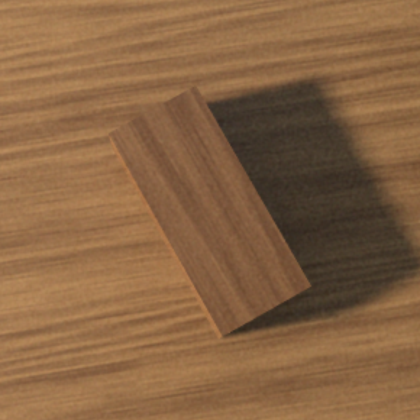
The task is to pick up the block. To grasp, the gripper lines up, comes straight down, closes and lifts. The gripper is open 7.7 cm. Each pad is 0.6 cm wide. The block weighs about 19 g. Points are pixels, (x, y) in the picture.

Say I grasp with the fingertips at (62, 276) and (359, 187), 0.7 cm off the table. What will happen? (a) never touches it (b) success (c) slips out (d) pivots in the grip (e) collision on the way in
b
